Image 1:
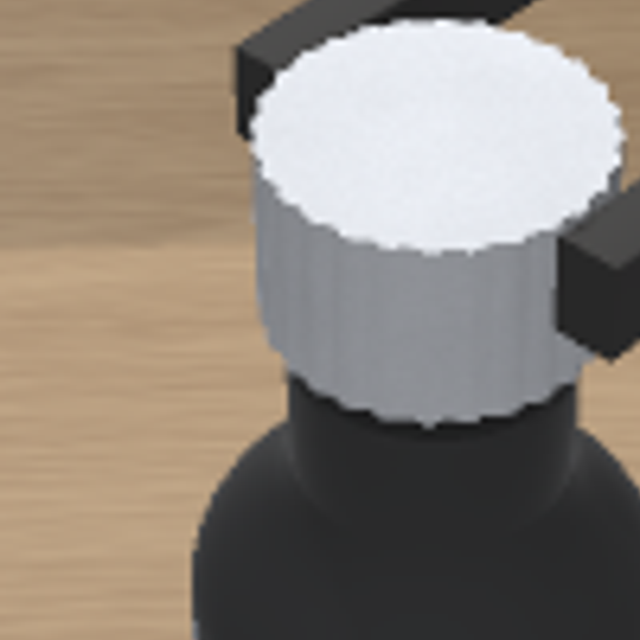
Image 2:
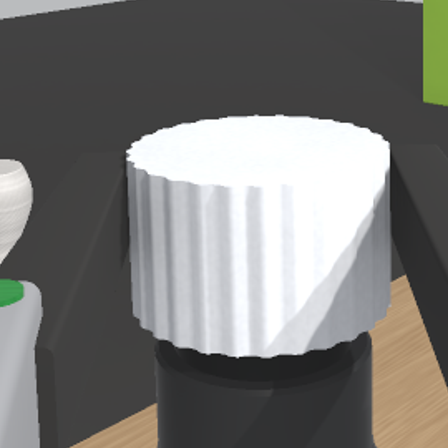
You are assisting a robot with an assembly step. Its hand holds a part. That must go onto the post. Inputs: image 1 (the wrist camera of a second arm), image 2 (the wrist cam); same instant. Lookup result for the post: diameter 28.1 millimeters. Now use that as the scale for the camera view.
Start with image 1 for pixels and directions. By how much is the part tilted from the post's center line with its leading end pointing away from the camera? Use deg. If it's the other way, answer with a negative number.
0
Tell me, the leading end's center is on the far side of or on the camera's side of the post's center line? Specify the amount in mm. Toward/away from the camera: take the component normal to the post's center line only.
Camera's side, 0.1 mm
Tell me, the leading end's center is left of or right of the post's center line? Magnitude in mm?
0.0 mm
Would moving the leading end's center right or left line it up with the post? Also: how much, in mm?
0.0 mm
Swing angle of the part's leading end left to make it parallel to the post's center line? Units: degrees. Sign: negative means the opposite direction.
0
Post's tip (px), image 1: (433, 339)
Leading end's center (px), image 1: (434, 297)
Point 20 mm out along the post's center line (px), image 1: (437, 175)
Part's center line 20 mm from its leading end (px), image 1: (437, 129)
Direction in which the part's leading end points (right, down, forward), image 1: [0.00, 0.80, 0.60]
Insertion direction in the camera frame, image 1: [0.00, 0.80, 0.60]
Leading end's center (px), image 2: (261, 298)
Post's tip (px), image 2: (263, 337)
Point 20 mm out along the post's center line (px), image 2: (259, 188)
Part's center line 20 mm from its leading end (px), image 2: (258, 147)
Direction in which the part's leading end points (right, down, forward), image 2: [0.02, 0.99, 0.14]
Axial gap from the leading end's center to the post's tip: 5.4 mm
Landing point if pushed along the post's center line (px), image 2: (262, 337)
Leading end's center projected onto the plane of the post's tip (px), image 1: (433, 340)
